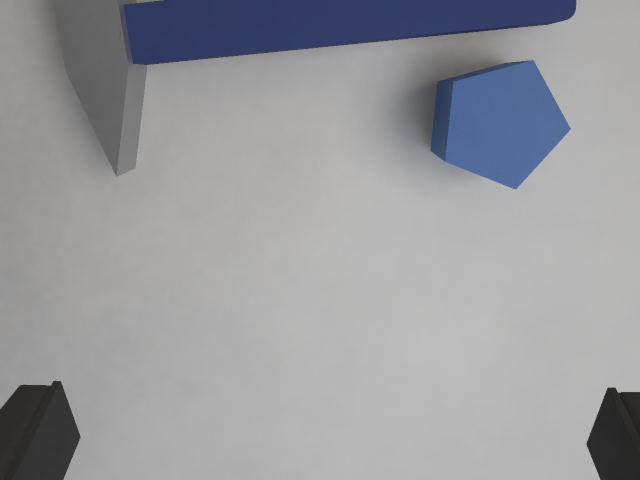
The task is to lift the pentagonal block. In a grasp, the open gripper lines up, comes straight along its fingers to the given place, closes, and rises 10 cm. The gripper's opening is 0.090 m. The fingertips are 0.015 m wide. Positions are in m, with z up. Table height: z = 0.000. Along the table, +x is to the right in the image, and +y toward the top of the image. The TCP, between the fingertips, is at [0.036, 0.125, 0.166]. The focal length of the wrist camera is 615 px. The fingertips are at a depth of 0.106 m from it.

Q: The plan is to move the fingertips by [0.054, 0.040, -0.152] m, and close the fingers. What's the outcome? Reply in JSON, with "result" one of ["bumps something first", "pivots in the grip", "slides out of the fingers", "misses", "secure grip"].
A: {"result": "secure grip"}

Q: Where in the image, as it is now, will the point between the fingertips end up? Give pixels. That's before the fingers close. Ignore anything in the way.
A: [469, 120]

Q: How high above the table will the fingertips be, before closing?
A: 0.014 m

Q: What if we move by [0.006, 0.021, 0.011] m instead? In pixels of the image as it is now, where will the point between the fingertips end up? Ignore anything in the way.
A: [374, 322]

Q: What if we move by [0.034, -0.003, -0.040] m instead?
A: [477, 337]

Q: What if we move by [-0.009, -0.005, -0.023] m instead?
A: [289, 376]

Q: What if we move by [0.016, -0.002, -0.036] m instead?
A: [399, 336]

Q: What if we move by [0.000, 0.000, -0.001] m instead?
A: [331, 409]

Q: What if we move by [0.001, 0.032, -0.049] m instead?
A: [338, 183]

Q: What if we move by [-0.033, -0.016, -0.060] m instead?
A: [213, 349]

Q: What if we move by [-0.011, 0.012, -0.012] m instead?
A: [272, 321]
